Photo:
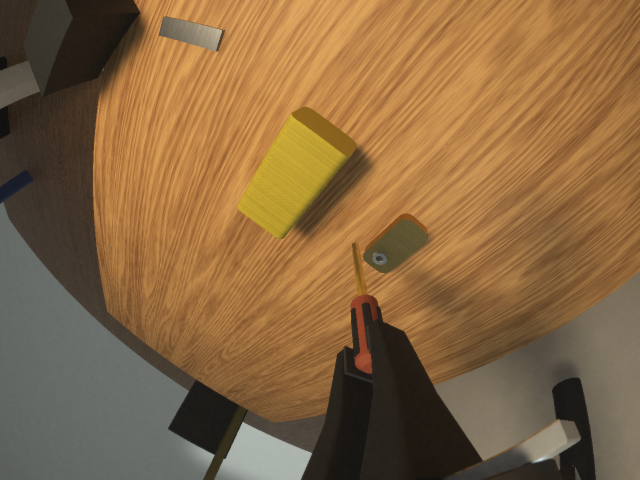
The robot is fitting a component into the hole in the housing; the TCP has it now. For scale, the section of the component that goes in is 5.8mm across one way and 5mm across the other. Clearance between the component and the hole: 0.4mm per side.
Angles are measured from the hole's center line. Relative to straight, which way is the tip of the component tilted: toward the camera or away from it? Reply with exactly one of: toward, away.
away
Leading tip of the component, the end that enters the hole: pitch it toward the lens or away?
Toward the lens
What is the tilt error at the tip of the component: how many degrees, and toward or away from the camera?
8° away from the camera
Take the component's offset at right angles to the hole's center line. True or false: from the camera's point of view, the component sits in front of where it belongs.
True
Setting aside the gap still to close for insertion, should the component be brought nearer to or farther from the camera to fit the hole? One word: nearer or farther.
farther
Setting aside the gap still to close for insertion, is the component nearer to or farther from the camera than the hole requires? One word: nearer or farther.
nearer
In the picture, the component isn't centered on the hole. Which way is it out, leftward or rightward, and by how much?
Leftward, 21 mm
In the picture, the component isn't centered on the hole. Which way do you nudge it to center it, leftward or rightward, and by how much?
Rightward, 21 mm
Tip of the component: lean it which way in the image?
Right
